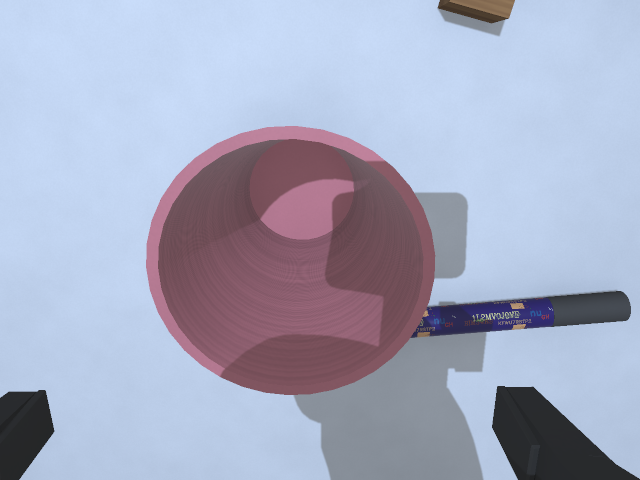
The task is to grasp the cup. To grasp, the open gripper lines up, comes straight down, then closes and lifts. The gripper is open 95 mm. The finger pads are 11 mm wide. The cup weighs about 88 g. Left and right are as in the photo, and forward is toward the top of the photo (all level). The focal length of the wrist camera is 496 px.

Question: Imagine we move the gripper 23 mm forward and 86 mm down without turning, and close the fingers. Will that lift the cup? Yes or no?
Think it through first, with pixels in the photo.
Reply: Open fingertips: (160, 205) and (421, 203)
Their height above the table: 74 mm
Way in: clear.
The fingers overlap it by 39 mm from their tips.
Width at the pads: 80 mm
Once gripped, the pads press on it head-on.
Weight: about 88 g
Center of mass: (298, 217), 11 mm horizontally from the middle of where it's gripped
The pads can hold that.
Answer: Yes

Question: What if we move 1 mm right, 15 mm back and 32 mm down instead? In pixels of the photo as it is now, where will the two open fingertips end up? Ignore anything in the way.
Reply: (120, 381) and (452, 378)

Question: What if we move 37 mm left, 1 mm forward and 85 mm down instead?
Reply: (66, 261) and (319, 259)
